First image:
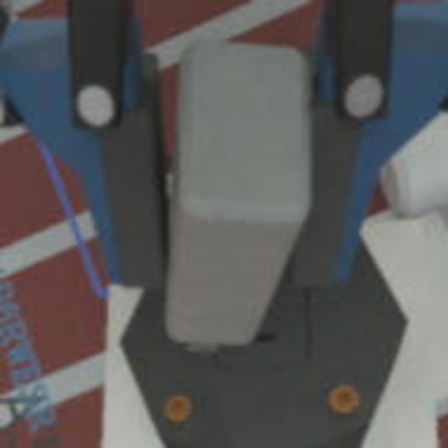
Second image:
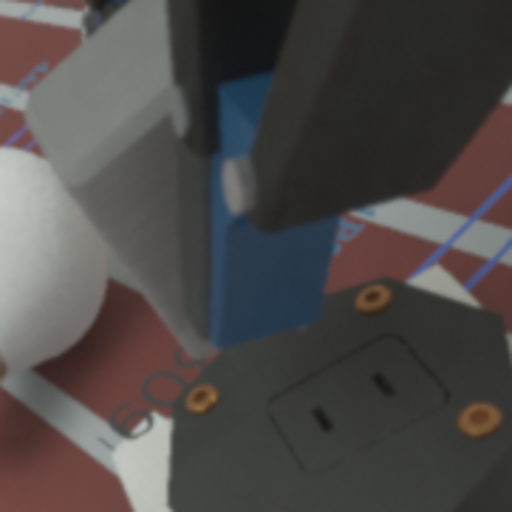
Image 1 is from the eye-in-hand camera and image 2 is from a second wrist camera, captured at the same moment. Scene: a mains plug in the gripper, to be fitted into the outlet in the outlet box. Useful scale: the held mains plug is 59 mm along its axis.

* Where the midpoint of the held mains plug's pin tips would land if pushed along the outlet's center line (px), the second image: (284, 386)
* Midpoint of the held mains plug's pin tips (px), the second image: (267, 339)
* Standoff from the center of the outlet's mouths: 12 mm
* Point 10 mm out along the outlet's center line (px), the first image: (259, 289)
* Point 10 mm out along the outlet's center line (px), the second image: (342, 363)
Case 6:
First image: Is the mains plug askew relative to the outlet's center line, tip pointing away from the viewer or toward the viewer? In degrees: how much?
Away, 9°
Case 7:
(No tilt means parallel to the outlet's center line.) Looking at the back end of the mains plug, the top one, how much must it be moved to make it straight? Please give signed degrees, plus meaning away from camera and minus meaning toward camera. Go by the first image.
+9°
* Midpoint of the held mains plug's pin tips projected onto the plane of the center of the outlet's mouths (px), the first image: (209, 350)
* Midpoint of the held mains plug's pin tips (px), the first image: (203, 321)
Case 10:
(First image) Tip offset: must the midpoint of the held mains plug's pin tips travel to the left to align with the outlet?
No
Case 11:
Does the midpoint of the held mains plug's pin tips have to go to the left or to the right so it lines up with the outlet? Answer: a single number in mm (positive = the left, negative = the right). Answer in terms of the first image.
-14
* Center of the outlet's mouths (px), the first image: (261, 314)
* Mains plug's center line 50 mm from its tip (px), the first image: (236, 170)
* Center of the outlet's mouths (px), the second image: (352, 401)
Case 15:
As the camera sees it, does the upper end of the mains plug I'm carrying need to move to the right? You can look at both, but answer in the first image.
No
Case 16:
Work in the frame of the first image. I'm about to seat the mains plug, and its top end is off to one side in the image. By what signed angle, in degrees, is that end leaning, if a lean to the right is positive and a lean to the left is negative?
12°
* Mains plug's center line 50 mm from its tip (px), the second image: (152, 130)
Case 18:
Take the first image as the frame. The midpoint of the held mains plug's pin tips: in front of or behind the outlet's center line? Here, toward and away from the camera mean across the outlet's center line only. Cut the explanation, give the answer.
In front
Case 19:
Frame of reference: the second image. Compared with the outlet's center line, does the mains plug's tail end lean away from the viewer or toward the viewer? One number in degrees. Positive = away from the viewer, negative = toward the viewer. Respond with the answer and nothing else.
-15
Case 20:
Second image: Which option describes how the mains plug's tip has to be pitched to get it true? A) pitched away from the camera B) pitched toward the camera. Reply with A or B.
B
